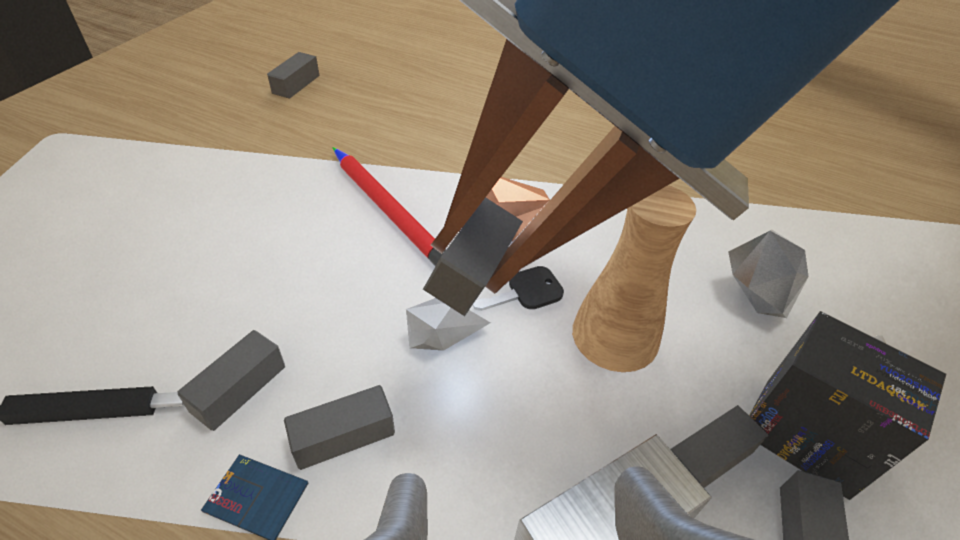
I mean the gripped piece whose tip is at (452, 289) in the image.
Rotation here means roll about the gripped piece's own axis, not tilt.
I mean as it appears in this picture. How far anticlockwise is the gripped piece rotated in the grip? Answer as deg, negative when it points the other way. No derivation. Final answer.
6
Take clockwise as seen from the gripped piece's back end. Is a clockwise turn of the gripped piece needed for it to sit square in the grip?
no
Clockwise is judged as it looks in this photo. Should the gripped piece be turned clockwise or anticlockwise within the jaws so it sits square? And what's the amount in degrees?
clockwise, 6 degrees
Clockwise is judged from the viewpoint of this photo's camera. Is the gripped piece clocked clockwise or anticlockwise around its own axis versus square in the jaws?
anticlockwise
